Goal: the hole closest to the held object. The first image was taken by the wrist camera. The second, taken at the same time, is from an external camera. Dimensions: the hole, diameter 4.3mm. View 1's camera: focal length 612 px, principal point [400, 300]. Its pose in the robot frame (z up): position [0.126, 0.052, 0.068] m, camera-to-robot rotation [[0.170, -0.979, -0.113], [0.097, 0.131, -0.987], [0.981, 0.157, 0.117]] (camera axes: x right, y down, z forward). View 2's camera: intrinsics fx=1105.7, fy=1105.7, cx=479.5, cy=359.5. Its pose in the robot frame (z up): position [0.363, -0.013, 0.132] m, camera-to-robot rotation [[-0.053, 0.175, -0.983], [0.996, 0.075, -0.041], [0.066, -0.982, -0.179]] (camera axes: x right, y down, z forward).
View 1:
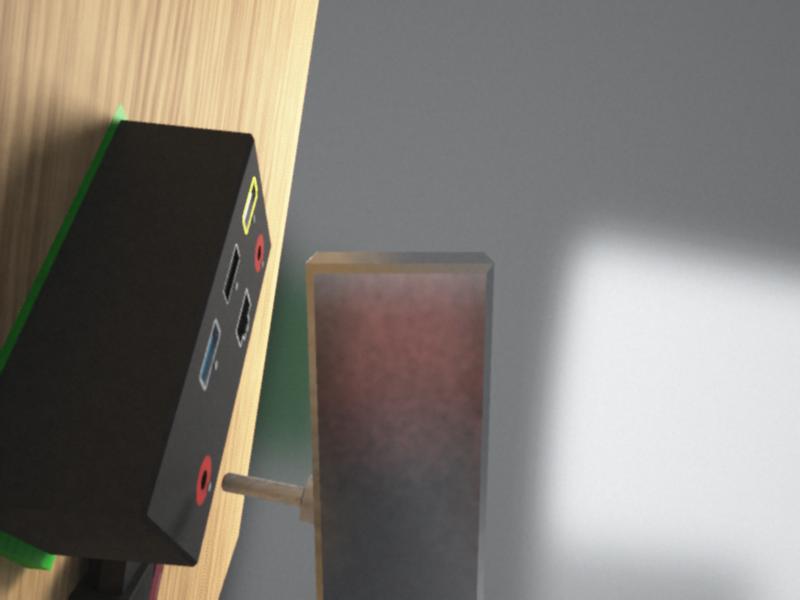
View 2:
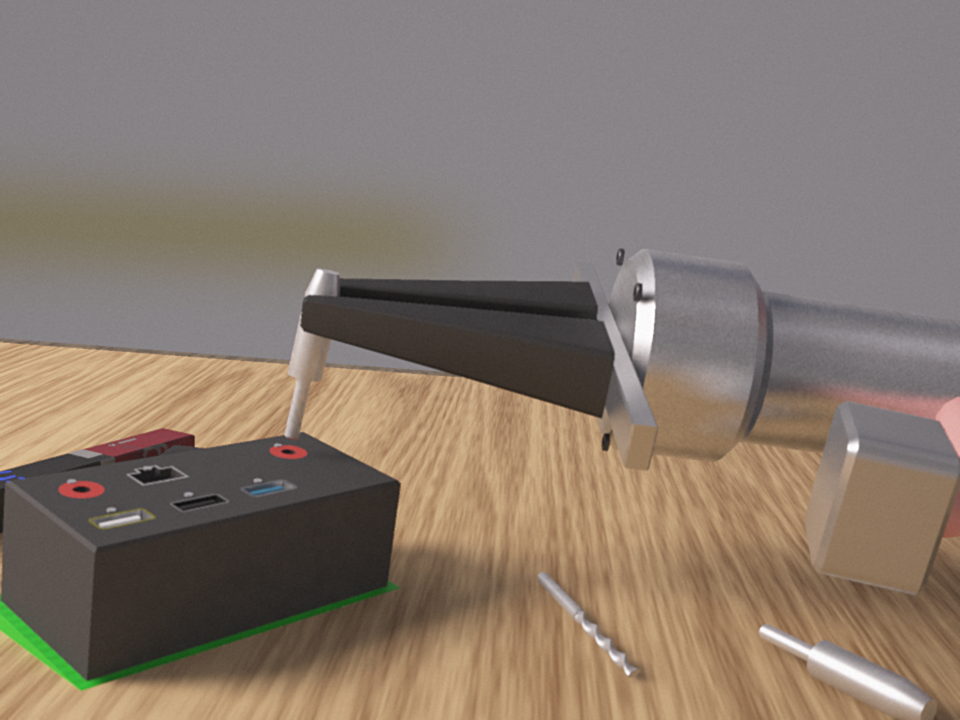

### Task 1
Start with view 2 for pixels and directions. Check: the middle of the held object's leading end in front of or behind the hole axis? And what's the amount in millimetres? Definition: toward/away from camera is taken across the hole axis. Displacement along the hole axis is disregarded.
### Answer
in front, 0.5 mm
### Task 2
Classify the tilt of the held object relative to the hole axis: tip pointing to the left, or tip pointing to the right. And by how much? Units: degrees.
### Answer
left, 6 deg
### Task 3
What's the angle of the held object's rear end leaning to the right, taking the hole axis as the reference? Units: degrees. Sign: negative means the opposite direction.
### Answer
+6
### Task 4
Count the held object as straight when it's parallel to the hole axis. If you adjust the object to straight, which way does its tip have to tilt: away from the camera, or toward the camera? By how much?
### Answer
Away from the camera, 3 degrees
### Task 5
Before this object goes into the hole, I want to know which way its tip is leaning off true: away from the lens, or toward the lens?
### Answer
Toward the lens
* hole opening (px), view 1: [203, 480]
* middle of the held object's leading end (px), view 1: [223, 481]
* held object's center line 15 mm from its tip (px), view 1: [292, 495]
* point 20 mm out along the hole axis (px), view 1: [297, 488]
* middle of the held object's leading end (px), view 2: [291, 437]
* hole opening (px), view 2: [288, 451]
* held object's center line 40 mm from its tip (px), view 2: [322, 299]
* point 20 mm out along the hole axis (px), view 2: [295, 383]
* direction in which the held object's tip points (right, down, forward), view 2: [-0.24, 0.95, 0.18]
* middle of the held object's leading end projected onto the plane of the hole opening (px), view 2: [289, 452]
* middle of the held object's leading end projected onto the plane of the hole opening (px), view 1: [203, 479]
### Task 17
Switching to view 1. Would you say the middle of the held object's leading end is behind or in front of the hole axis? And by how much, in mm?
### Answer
in front, 0.6 mm
